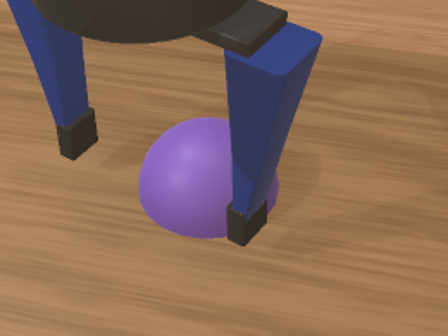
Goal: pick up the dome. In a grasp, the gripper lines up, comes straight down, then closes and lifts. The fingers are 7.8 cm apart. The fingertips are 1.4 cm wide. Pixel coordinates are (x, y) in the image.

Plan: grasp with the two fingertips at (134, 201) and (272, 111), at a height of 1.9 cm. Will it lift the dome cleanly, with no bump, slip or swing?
No.
